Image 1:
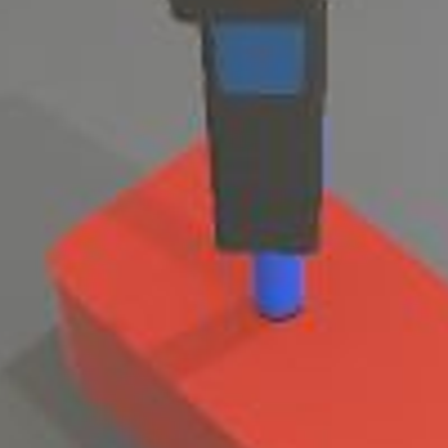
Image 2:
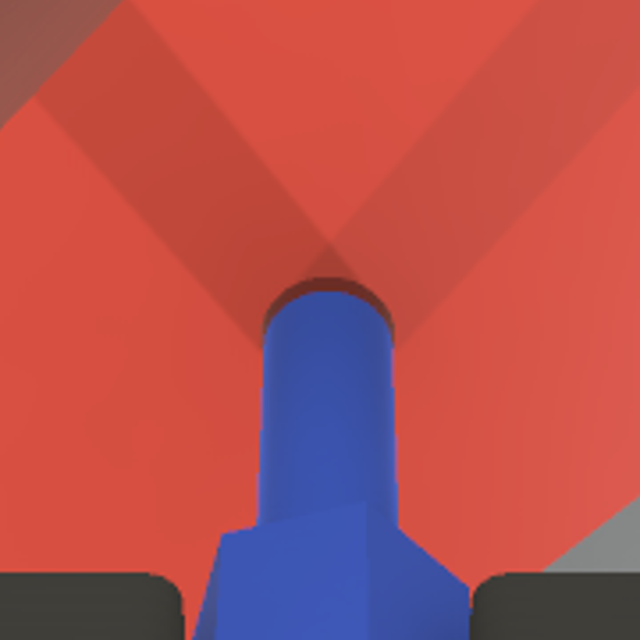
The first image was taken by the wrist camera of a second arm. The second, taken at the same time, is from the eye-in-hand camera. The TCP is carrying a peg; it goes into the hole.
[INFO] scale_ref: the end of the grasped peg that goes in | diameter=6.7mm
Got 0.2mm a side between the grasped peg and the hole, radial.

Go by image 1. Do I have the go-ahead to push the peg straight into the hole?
Yes. It's lined up and straight, so guide it straight in.
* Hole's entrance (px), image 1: (278, 301)
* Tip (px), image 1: (278, 297)
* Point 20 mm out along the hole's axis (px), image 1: (274, 204)
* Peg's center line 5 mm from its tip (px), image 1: (277, 273)
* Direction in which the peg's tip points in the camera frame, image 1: [-0.06, 0.57, 0.82]
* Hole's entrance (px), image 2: (327, 337)
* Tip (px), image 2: (328, 348)
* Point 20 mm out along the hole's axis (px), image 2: (327, 562)
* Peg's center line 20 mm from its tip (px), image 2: (327, 577)
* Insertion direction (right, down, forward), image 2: [0.00, -0.67, 0.74]
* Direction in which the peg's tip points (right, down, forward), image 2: [0.00, -0.67, 0.74]
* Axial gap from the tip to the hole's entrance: 1 mm
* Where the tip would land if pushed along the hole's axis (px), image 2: (328, 338)
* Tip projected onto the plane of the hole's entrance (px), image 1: (278, 301)
